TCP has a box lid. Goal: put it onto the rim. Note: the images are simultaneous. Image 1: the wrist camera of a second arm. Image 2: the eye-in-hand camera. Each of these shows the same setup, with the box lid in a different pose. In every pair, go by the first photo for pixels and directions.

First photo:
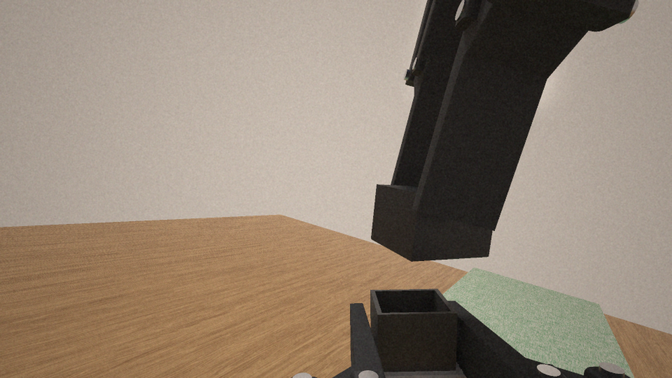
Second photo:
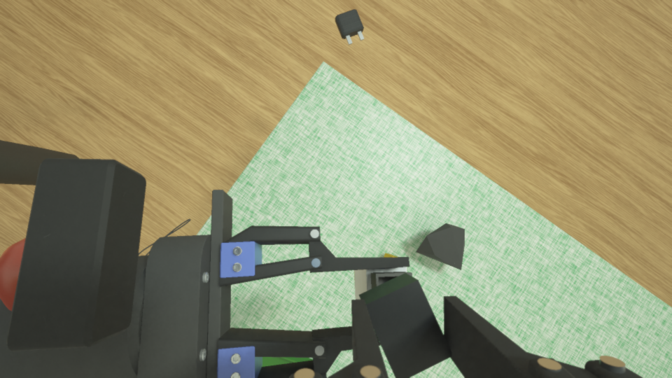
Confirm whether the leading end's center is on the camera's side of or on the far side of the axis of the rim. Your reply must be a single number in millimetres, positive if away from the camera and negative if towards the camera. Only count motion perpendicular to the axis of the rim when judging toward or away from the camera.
-3
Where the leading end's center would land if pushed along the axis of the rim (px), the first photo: (426, 306)

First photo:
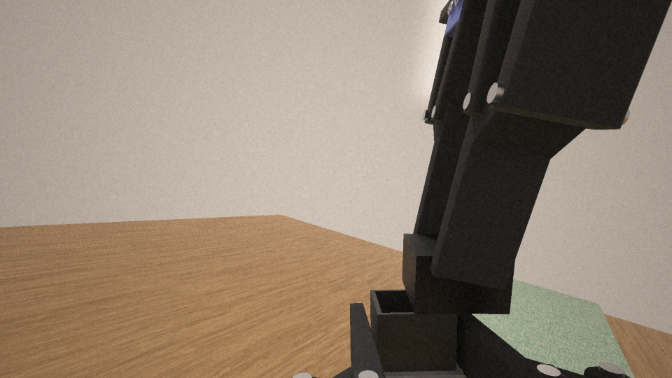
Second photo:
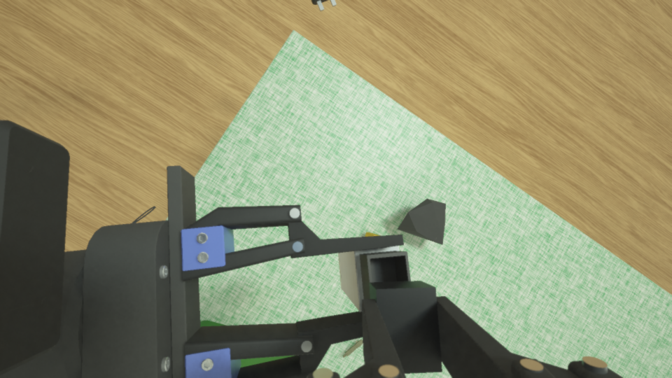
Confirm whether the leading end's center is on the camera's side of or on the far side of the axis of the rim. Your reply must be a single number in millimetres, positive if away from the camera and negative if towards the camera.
5
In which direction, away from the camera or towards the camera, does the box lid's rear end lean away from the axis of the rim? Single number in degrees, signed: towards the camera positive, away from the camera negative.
4
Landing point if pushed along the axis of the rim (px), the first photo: (449, 298)

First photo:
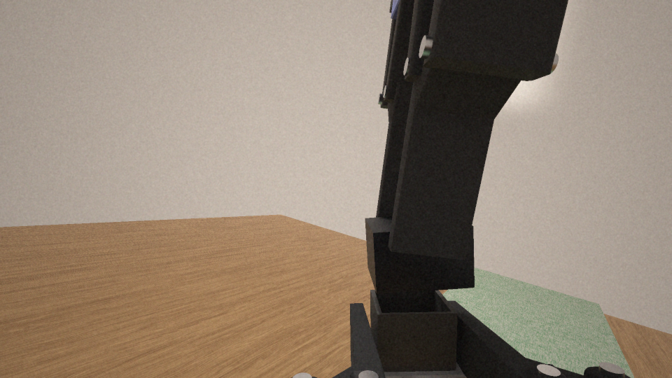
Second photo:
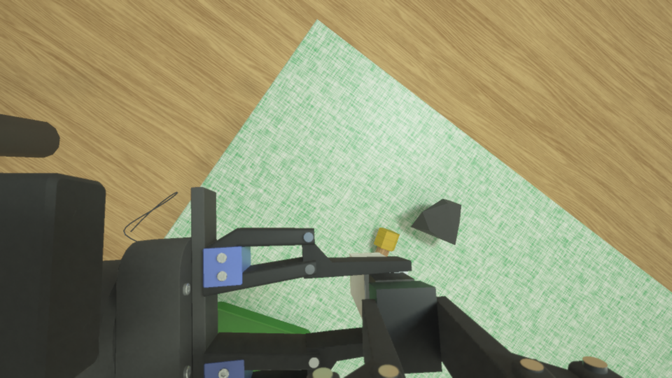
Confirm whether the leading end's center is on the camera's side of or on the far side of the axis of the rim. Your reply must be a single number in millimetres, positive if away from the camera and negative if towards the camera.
-2
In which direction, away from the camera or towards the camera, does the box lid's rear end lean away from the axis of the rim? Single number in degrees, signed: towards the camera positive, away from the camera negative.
1
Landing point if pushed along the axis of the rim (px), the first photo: (415, 303)
